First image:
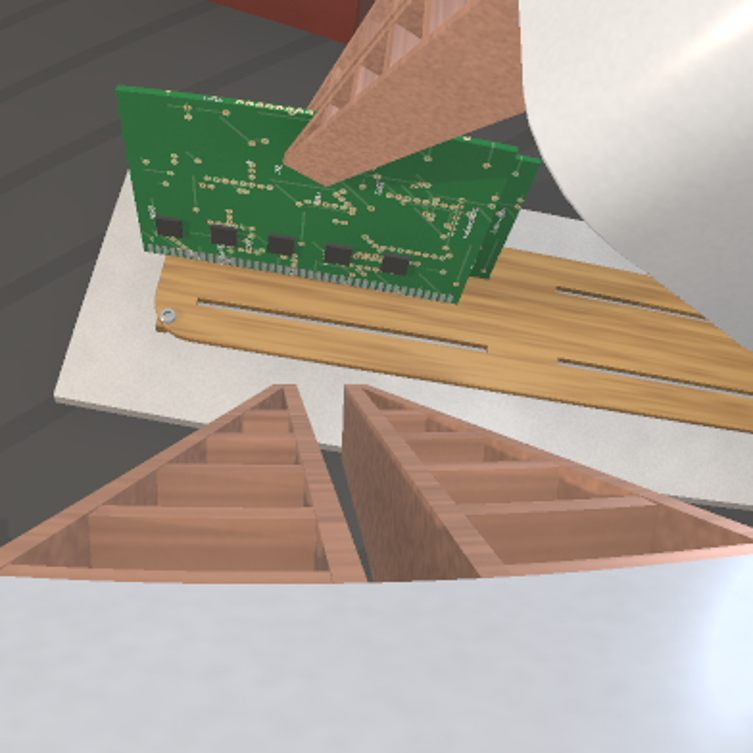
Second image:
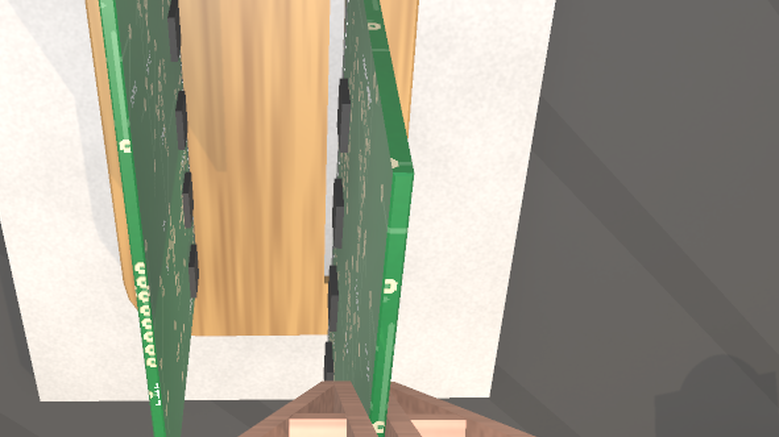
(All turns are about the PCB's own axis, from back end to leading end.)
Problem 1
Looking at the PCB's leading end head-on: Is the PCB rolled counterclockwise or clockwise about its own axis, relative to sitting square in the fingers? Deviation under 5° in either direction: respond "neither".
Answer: neither
